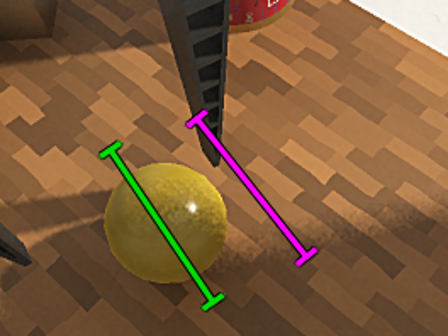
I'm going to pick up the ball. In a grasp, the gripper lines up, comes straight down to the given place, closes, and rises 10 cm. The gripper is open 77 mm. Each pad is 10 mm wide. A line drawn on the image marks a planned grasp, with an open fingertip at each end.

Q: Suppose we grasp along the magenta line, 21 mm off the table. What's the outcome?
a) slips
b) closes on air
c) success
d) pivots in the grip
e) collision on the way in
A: b
